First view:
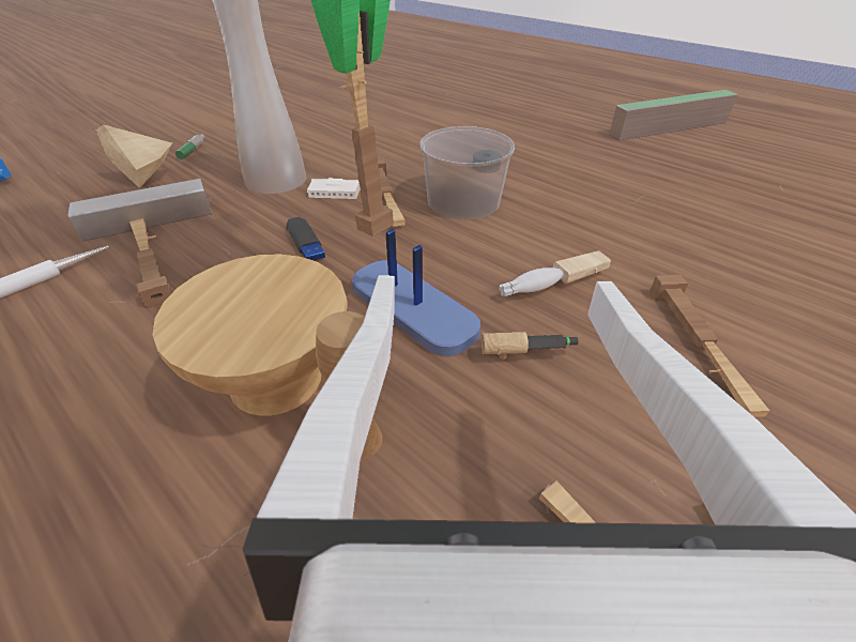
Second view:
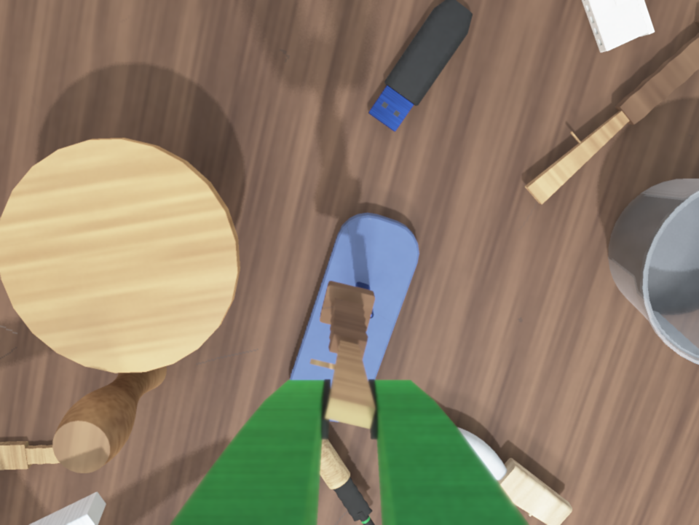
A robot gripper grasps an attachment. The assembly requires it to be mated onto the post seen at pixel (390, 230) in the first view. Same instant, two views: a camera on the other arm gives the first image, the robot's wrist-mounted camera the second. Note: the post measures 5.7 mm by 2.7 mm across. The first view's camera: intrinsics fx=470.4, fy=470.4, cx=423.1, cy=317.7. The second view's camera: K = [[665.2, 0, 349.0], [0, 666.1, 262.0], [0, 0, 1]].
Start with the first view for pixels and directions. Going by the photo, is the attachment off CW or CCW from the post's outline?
It's off 4.3° CCW.
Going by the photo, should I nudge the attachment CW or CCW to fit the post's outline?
Nudge it 4.3° CW.
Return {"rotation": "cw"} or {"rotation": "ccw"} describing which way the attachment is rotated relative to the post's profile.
{"rotation": "ccw"}
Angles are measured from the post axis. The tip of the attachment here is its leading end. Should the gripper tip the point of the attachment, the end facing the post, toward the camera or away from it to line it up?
Away from it
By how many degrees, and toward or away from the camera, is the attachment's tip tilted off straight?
2.1 degrees, toward the camera.
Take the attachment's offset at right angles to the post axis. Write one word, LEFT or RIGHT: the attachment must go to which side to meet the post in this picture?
RIGHT
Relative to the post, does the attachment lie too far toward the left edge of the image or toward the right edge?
It lies too far toward the left edge.
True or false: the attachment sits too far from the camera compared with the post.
False
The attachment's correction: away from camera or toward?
Away from the camera.
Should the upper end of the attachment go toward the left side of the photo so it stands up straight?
No
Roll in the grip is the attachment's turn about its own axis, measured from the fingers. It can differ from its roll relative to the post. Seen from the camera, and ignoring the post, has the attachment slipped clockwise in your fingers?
Yes
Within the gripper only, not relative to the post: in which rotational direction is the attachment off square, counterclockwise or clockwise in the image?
Clockwise
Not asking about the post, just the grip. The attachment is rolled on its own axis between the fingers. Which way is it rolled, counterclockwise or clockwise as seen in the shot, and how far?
Clockwise, 14.1°
